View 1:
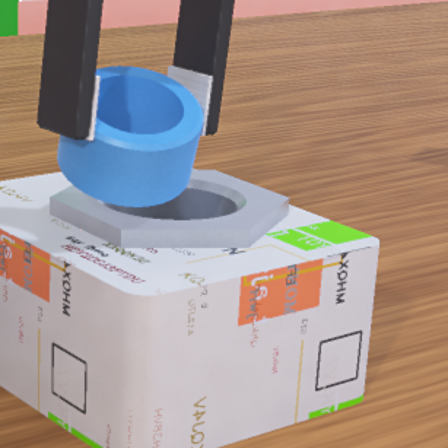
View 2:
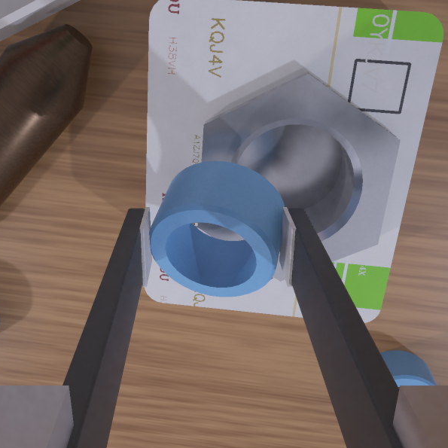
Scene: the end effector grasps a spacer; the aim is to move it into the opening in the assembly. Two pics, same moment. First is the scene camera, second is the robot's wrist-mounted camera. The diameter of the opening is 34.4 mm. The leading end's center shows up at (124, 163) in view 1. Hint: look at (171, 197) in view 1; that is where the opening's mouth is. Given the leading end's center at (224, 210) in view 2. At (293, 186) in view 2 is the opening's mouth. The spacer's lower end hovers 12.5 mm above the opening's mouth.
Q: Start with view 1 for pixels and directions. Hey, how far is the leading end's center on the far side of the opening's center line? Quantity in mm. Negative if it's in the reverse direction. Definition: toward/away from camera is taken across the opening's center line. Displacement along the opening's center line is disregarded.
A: -15
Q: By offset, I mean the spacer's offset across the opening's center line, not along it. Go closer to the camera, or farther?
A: Farther.
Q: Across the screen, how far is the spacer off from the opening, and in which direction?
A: 12 mm to the left
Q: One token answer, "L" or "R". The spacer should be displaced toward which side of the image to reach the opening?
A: R
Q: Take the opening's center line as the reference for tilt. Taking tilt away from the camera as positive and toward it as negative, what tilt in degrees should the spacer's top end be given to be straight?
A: +22°
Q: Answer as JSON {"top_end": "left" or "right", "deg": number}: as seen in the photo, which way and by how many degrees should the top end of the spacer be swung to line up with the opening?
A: {"top_end": "left", "deg": 8}
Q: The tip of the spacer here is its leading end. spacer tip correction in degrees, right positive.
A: 8
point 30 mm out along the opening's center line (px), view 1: (176, 80)
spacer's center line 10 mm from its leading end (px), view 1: (130, 129)
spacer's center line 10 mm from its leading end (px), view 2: (216, 236)
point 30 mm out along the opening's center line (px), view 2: (301, 225)
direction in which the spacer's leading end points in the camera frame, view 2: [0.24, -0.69, 0.68]
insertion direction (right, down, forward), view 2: [0.10, -0.39, 0.92]
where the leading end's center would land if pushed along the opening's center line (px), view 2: (227, 195)
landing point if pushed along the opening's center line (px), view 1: (122, 212)
